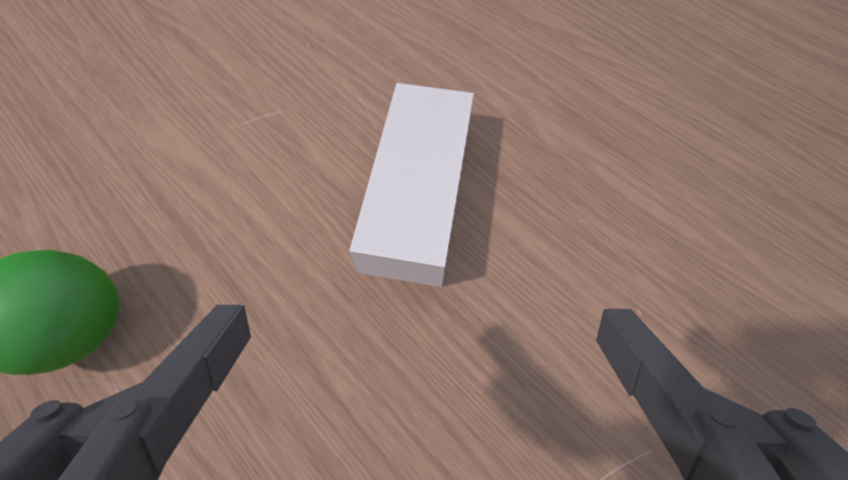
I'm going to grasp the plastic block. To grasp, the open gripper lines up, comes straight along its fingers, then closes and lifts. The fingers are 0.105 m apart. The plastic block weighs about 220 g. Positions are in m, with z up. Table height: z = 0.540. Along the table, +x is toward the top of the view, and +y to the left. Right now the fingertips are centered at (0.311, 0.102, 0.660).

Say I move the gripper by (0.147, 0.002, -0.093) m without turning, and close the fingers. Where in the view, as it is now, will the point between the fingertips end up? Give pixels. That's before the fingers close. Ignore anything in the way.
(421, 137)

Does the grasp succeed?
Yes.
